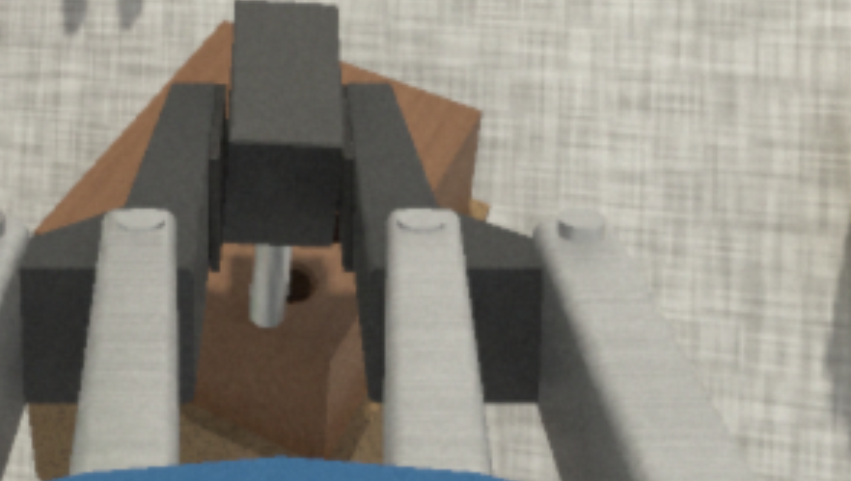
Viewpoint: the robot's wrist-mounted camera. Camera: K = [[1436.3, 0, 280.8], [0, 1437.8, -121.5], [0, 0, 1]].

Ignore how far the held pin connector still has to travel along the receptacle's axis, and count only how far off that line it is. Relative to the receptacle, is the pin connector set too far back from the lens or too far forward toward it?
Too far forward toward the lens, 9.3 mm.
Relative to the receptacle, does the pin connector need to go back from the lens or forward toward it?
Back from the lens, 9.3 mm.
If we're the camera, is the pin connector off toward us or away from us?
toward us
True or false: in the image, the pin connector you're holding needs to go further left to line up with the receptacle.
False
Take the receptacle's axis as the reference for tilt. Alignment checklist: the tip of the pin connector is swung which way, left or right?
left
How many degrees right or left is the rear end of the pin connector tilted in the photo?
3° right.
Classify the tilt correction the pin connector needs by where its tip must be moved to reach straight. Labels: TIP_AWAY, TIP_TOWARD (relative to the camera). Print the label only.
TIP_TOWARD
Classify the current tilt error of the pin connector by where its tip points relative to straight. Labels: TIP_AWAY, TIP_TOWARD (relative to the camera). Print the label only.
TIP_AWAY
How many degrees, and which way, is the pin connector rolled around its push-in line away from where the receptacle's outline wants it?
28° counterclockwise.
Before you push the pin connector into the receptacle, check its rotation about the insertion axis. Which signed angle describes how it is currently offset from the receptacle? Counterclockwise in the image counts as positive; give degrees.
+28°
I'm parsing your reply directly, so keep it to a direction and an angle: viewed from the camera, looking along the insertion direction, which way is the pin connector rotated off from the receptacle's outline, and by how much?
counterclockwise 28°
